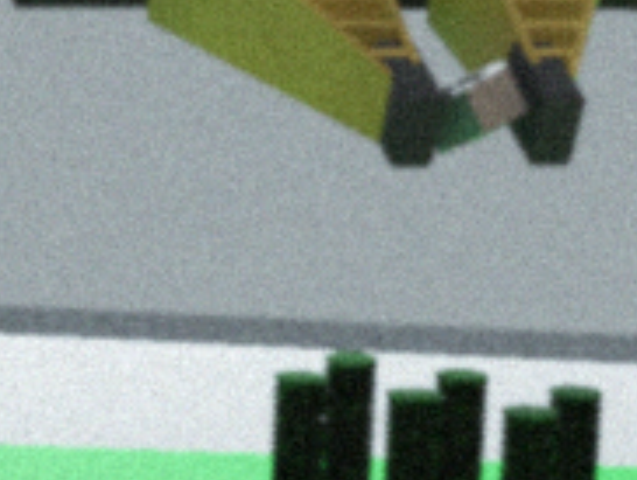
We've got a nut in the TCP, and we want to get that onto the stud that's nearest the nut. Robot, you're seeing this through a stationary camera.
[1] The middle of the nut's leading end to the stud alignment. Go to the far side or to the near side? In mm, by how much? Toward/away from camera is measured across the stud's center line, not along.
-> Hard to tell from this view: somewhere between 1 mm to the far side and 14 mm to the far side. A closer look or another angle would help.
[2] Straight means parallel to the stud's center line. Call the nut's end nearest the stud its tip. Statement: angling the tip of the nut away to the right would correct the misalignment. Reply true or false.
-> false
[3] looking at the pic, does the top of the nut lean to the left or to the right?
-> left
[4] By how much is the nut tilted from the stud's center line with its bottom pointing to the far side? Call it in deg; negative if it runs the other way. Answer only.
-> -1
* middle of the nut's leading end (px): (482, 131)
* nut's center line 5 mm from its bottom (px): (469, 104)
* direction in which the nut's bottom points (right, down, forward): [0.43, 0.87, 0.22]
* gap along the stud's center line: 42 mm
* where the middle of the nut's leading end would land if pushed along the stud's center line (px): (469, 381)
